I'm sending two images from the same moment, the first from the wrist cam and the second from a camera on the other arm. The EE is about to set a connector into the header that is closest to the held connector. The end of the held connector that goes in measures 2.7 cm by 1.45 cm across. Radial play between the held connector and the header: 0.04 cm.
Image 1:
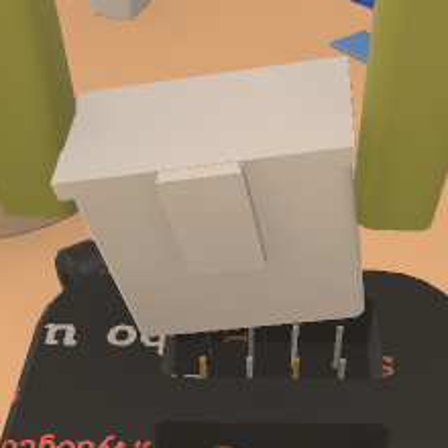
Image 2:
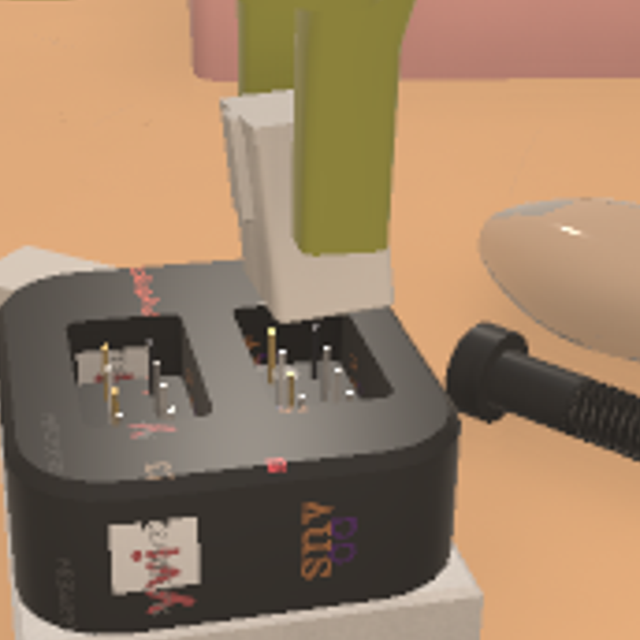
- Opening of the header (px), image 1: (273, 334)
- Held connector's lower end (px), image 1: (252, 283)
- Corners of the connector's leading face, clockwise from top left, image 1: (153, 254), (359, 231), (365, 317), (139, 339)
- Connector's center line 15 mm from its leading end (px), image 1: (224, 186)
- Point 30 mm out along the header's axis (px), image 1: (278, 118)
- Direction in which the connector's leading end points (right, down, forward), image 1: [0.15, 0.59, 0.79]
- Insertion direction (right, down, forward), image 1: [-0.04, 0.66, 0.75]
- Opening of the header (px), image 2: (309, 349)
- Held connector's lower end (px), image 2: (315, 287)
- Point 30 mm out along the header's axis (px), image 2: (313, 124)
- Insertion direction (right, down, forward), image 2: [-0.02, 0.90, 0.43]
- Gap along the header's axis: 7.4 mm
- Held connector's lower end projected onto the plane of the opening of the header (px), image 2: (314, 339)
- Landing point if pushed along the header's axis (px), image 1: (252, 326)
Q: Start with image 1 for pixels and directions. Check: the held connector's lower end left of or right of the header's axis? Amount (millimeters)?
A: 2.7 mm left
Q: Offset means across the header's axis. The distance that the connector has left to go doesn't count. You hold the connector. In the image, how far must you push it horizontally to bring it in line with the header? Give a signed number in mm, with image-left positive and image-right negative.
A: -2.7 mm
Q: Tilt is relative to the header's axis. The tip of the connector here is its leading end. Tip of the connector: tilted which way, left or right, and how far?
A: 11° to the right
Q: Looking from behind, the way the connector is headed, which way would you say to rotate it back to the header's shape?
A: Counterclockwise.
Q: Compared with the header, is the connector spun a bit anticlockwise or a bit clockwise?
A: clockwise
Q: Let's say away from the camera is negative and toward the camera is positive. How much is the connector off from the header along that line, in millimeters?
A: -1.3 mm
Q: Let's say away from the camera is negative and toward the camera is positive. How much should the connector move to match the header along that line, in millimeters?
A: +1.3 mm
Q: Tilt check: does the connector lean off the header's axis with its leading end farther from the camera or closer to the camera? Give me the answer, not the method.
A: Farther
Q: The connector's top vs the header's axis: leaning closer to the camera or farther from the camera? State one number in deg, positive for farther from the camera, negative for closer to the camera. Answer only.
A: -5
